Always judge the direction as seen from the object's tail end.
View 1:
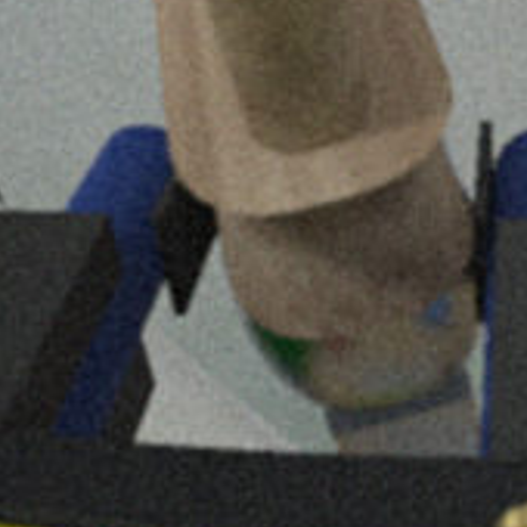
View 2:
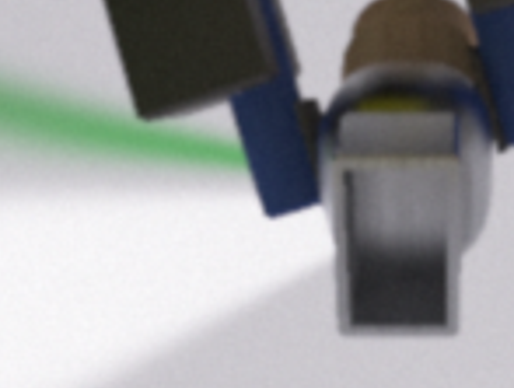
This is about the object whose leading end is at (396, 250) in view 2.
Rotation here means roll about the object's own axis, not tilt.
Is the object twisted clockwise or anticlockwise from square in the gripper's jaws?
Anticlockwise
